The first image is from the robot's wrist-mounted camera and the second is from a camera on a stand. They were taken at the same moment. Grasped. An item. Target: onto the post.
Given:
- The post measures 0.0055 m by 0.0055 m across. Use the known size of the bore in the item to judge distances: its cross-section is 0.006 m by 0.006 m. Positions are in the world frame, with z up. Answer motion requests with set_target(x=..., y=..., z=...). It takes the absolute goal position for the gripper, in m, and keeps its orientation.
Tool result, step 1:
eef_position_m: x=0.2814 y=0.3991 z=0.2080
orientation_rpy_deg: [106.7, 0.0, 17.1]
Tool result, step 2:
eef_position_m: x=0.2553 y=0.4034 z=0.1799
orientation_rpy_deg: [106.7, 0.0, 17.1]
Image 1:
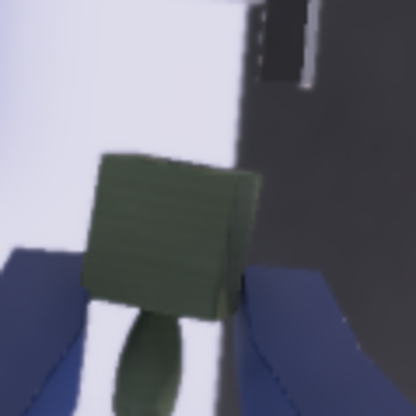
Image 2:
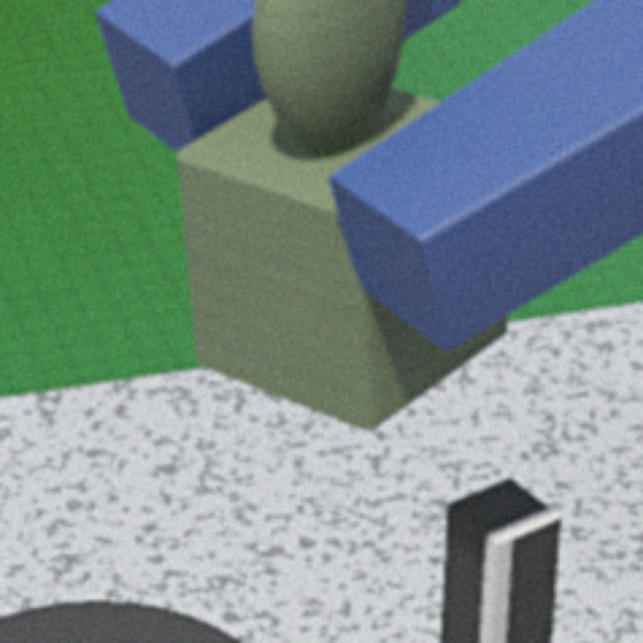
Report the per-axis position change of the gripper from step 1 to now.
x=-0.0261 y=0.0043 z=-0.0281

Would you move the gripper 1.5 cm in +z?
set_target(x=0.2553, y=0.4034, z=0.1949)
